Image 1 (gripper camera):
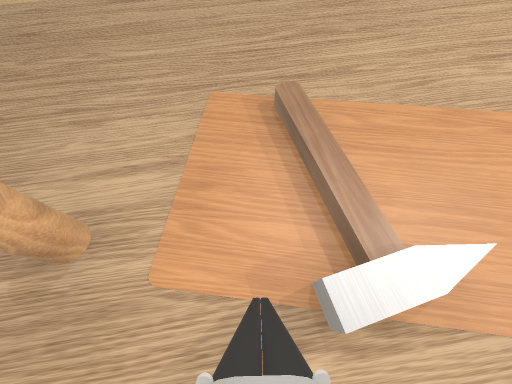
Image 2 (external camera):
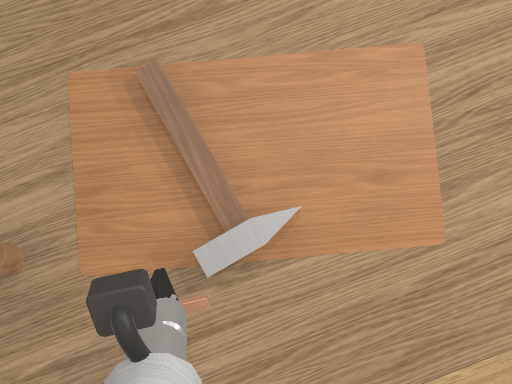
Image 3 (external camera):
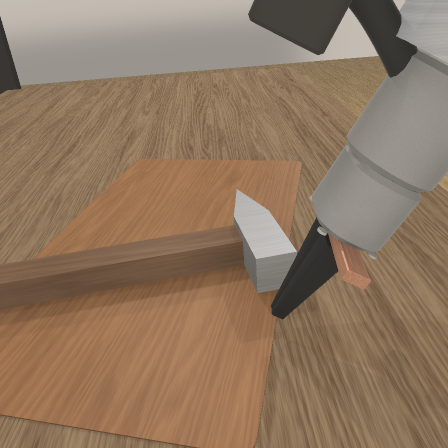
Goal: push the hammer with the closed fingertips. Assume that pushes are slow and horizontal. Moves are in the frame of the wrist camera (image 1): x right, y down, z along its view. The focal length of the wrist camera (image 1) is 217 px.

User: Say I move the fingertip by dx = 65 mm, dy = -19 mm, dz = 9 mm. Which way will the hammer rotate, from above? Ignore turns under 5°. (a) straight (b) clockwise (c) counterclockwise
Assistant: a
